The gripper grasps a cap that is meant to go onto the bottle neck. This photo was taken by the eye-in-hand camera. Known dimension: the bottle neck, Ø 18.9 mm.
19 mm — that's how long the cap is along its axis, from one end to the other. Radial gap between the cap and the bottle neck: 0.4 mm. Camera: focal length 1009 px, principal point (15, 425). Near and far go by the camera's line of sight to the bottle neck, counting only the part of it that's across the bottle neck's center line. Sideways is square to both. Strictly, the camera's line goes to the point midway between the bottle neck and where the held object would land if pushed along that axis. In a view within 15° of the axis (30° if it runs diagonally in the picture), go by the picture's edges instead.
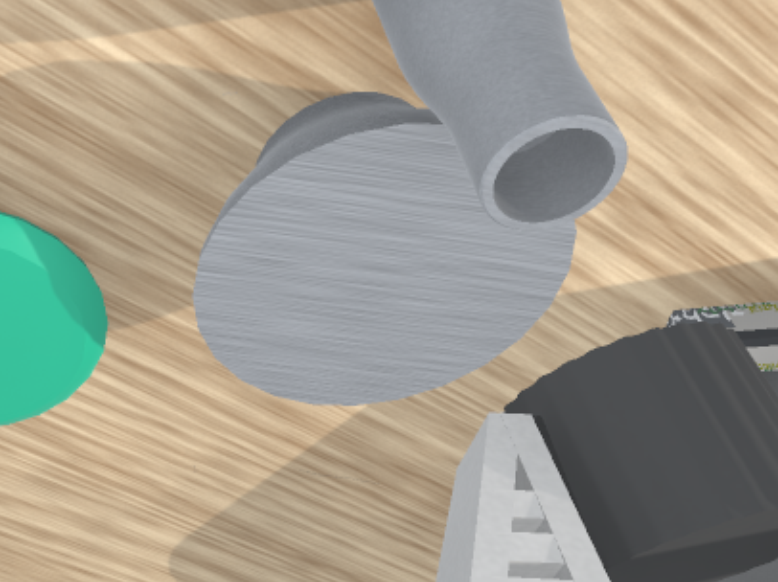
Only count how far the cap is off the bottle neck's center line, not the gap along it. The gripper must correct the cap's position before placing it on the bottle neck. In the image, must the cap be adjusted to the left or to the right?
To the right

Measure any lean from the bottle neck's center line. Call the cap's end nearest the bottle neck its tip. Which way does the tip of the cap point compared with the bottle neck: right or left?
Left

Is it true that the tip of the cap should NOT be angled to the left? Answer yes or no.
yes

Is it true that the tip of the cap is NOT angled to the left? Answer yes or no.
no

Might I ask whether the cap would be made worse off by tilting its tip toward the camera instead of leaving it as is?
Yes

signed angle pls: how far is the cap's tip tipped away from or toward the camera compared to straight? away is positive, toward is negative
-17°

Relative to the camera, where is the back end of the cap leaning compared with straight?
Away from the camera

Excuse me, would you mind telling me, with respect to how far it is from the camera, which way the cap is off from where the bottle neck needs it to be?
Too near the camera

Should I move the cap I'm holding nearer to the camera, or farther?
I should move it farther.

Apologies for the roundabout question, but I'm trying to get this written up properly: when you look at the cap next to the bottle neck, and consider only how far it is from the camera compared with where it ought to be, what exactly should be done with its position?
Move it farther from the camera
